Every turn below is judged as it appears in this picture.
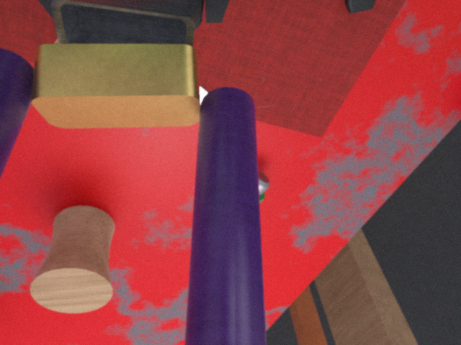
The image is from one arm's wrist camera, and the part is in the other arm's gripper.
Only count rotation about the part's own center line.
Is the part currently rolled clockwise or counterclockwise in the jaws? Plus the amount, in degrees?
counterclockwise, 6.2°
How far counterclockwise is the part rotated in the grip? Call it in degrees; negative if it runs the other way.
6.2
